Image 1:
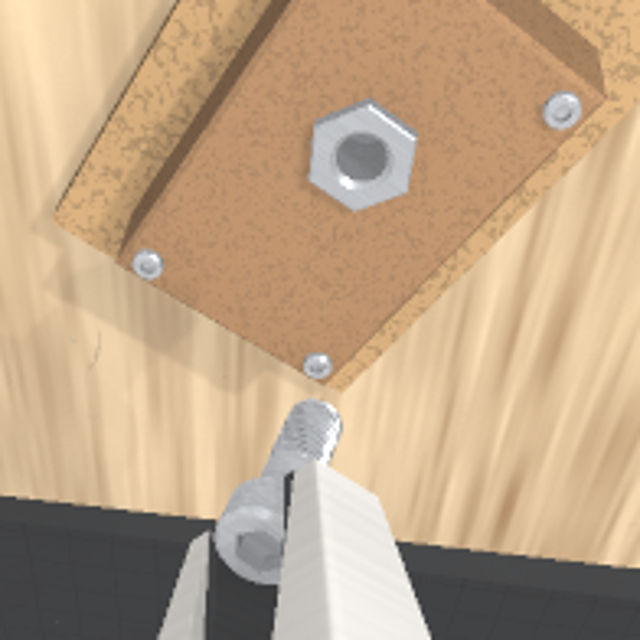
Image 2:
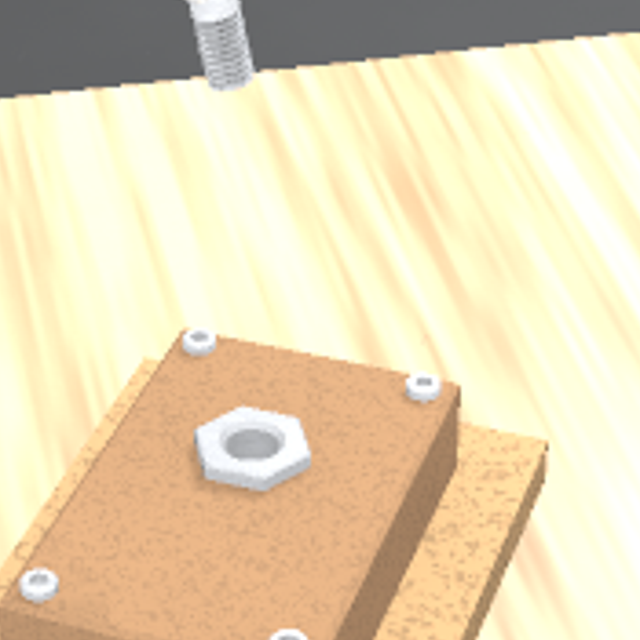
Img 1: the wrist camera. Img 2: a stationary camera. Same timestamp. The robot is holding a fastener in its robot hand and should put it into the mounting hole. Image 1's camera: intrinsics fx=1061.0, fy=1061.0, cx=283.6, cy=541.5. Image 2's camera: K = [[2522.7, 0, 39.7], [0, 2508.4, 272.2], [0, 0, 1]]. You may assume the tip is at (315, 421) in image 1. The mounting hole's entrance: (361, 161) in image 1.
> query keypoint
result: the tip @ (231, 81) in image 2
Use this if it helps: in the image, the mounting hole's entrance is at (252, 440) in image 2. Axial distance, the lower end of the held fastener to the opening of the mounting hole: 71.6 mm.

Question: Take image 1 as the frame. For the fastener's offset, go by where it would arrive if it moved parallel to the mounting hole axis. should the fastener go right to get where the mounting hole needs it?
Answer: yes

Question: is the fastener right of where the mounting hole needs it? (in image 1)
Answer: no

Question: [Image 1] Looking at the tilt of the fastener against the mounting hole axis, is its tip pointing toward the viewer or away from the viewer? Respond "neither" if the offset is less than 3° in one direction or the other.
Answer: Away

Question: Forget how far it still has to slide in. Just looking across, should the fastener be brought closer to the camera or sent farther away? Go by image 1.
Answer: farther away

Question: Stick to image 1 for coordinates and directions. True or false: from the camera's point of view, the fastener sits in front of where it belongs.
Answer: True
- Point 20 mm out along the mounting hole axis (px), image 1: (355, 223)
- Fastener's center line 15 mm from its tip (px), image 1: (288, 485)
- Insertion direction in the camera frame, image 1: [0.10, -0.76, 0.64]
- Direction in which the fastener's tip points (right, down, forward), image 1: [0.26, -0.64, 0.72]
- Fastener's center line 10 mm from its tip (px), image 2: (219, 25)
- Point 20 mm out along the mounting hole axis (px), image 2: (251, 347)
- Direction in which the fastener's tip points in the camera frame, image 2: [0.23, 0.87, 0.44]
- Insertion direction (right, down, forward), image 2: [0.05, 0.84, 0.55]
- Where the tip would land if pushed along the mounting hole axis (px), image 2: (235, 436)
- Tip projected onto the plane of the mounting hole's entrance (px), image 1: (348, 151)
